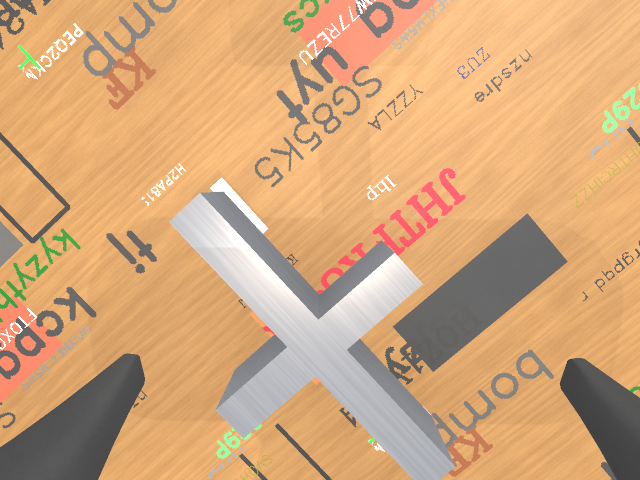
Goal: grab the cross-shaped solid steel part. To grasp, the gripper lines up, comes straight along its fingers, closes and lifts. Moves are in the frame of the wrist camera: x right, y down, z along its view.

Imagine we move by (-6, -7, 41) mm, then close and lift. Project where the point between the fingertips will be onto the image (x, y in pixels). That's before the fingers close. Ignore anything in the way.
(326, 316)

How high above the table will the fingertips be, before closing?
28 mm

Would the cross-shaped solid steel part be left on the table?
No
